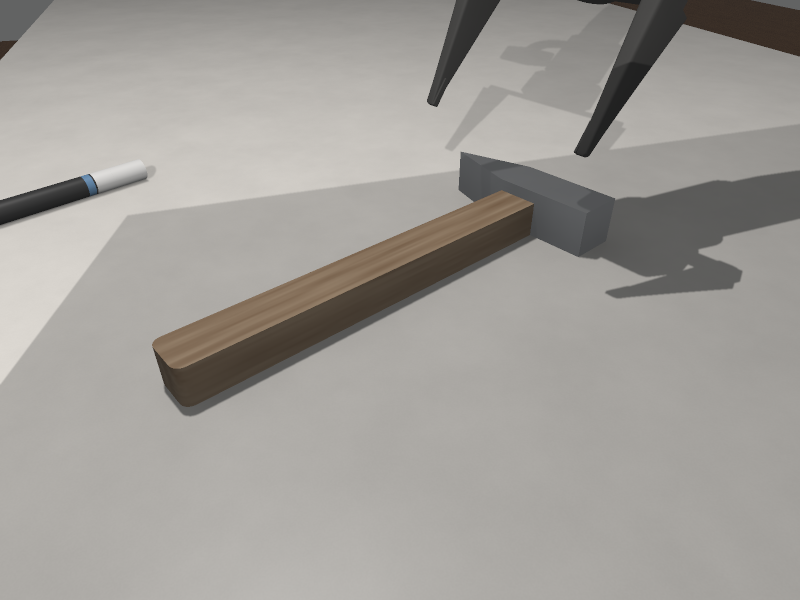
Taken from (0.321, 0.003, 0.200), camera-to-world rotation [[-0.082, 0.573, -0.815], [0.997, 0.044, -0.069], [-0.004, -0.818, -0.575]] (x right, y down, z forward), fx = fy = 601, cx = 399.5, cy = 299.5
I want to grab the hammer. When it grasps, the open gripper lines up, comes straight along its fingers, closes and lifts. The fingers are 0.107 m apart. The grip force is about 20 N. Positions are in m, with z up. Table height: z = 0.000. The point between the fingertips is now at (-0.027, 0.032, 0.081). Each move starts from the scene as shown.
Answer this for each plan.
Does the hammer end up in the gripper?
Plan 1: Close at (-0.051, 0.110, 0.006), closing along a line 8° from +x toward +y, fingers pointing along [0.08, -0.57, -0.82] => No.
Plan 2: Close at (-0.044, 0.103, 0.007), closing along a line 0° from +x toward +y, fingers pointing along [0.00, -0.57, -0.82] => No.
